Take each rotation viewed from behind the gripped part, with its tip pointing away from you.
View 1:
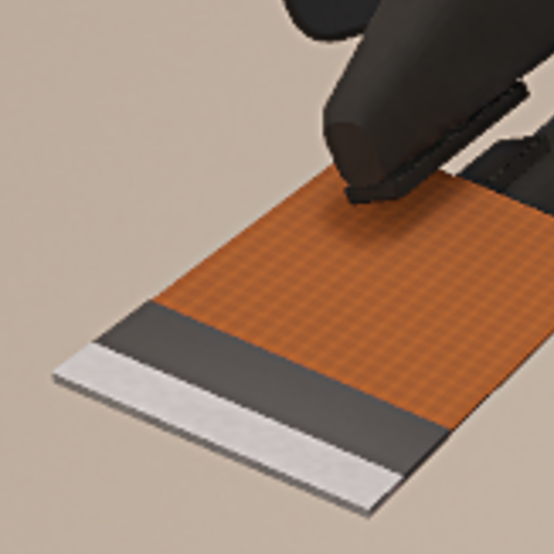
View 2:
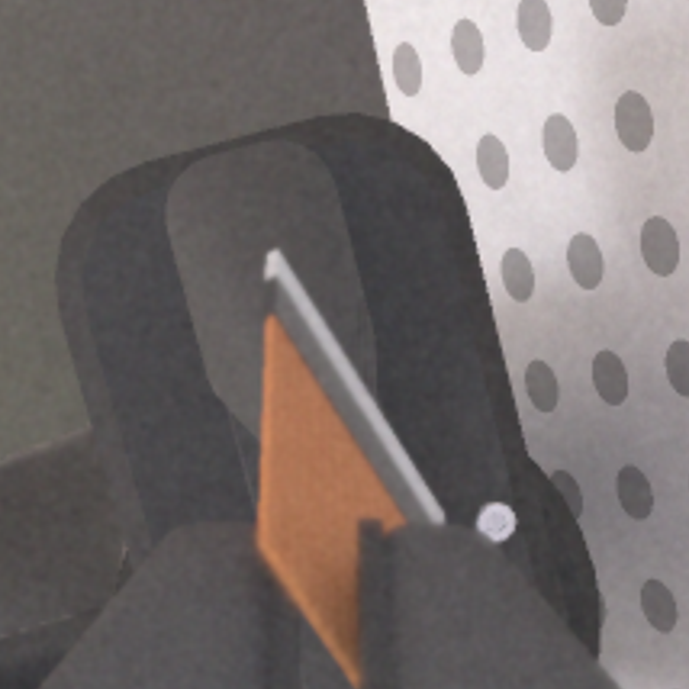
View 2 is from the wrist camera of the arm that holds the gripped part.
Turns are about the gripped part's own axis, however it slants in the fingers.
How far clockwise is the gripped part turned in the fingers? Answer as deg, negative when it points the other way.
-31
